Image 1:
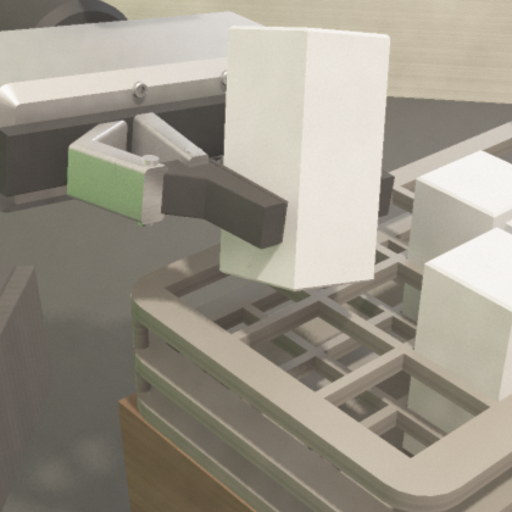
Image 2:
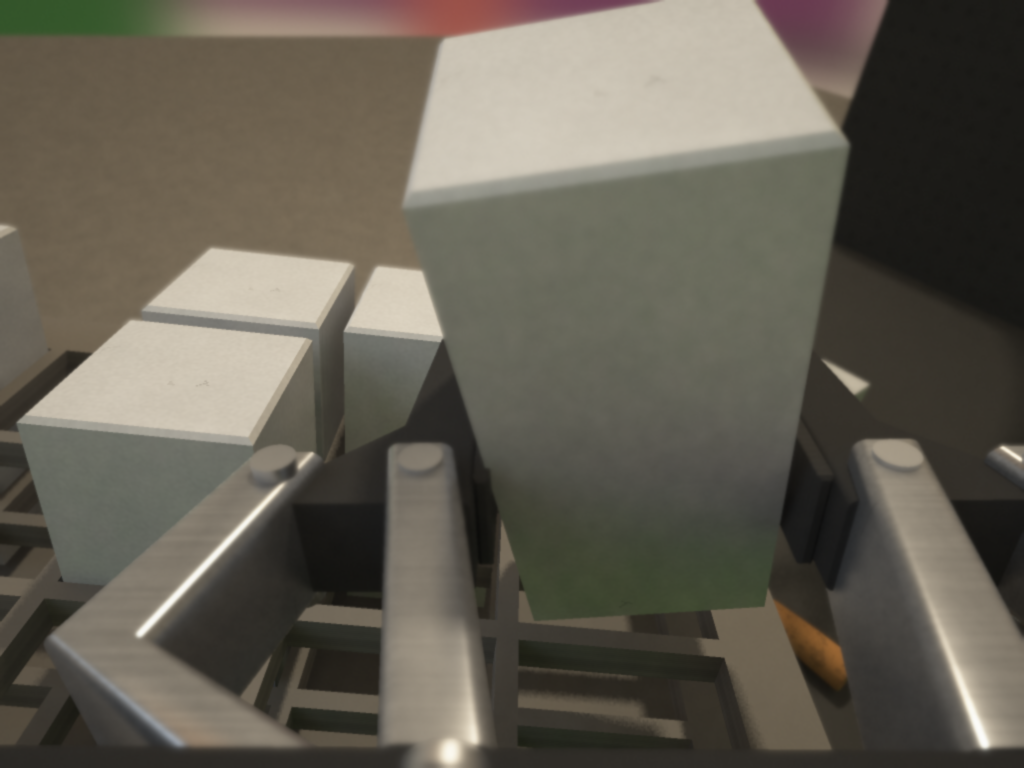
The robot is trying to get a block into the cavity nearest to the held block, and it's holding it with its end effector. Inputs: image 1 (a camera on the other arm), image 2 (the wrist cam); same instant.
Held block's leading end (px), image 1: (296, 277)
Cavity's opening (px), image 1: (317, 343)
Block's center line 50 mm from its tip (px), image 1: (305, 102)
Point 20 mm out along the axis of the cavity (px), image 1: (320, 286)
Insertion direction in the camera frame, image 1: [-0.05, 0.81, 0.58]
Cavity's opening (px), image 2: (609, 557)
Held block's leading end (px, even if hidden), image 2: (635, 520)
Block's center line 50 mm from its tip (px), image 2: (614, 259)
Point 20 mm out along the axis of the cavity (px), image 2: (630, 470)
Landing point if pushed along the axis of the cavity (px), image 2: (613, 601)
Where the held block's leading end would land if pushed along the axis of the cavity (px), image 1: (294, 327)

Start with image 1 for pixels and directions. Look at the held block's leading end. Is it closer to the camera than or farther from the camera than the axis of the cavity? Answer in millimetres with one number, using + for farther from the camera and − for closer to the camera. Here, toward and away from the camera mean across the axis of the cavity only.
7

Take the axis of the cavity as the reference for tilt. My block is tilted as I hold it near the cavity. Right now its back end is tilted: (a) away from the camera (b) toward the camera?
a

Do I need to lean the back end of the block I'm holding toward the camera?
Yes.

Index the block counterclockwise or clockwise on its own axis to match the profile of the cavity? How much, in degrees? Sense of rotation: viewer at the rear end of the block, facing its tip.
0°
